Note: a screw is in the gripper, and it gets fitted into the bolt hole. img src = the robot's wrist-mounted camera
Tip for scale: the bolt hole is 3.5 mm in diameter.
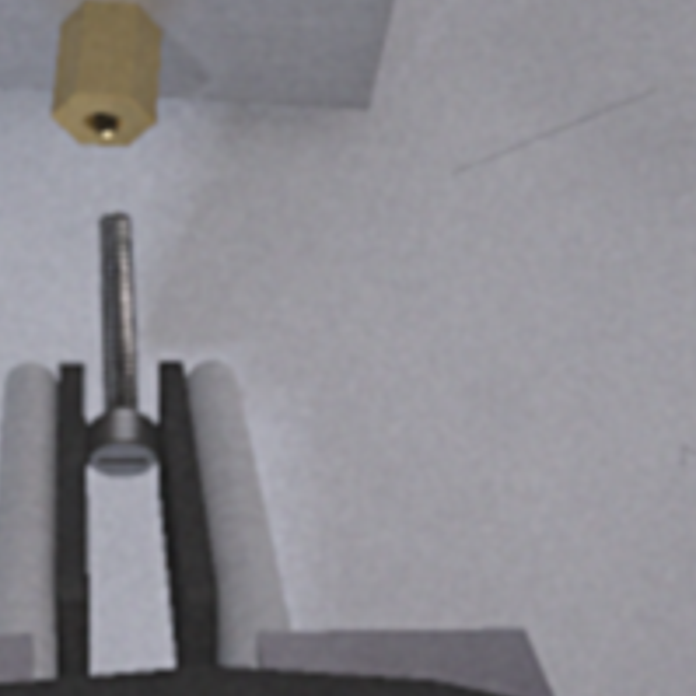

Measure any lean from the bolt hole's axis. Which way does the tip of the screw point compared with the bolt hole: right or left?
Left
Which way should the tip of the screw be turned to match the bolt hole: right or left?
Right
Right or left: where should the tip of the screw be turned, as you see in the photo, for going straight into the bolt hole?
right
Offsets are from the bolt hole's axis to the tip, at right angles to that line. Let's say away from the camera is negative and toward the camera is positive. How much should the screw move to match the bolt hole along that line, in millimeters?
-1 mm
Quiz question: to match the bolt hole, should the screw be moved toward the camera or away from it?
Away from it
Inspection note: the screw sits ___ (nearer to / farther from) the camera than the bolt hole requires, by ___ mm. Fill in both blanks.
Nearer to, 1 mm
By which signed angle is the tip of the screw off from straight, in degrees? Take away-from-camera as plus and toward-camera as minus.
+9°
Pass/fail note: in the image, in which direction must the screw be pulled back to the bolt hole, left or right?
Left
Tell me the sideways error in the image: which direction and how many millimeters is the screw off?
Right, 2 mm
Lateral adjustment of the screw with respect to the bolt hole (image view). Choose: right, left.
Left
